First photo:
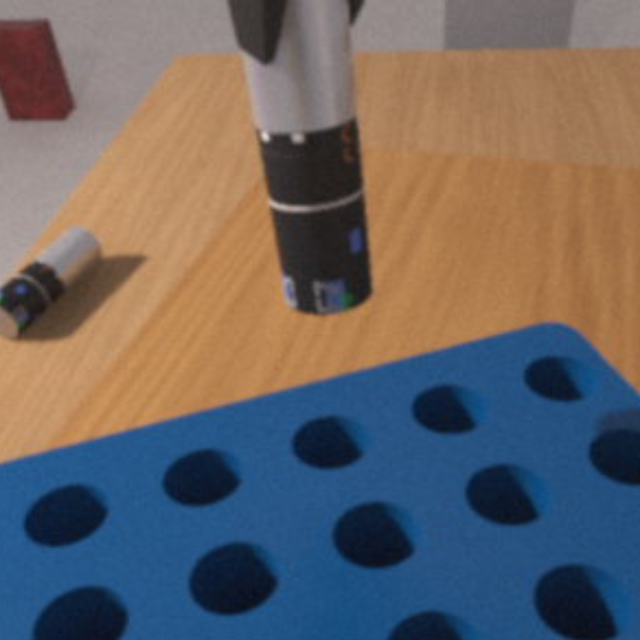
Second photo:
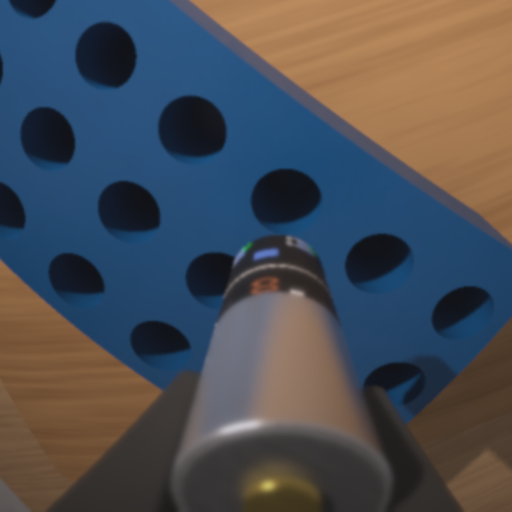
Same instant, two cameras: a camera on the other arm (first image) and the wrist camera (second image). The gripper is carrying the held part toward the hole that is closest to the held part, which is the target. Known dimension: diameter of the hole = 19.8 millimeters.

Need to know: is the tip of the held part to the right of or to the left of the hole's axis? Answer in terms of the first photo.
right
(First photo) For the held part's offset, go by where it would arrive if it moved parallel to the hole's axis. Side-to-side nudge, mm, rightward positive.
-3 mm
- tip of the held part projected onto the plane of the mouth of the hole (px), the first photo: [341, 445]
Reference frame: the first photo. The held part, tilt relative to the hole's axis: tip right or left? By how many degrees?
right, 2.7°
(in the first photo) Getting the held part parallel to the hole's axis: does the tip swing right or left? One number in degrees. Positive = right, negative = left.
-2.7
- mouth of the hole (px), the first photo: [330, 441]
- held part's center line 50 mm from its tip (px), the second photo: [279, 412]
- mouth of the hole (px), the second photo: [286, 202]
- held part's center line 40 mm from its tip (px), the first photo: [300, 74]
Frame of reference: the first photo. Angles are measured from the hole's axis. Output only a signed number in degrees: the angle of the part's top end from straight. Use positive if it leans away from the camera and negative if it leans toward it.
6.7
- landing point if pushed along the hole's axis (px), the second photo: [287, 213]
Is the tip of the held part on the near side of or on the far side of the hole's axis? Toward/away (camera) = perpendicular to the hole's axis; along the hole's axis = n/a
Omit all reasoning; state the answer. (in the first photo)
near side
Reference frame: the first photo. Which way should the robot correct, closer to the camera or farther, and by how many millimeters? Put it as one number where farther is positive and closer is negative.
+2 mm
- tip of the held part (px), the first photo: [329, 295]
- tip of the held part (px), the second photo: [278, 276]
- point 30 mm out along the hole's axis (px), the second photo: [280, 240]
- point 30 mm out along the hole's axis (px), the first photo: [320, 341]
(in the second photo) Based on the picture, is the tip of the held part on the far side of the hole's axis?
yes
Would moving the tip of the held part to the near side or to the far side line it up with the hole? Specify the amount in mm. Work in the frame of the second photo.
near side, 3 mm
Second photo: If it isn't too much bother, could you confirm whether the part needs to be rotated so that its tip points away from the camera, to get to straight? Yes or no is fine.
No
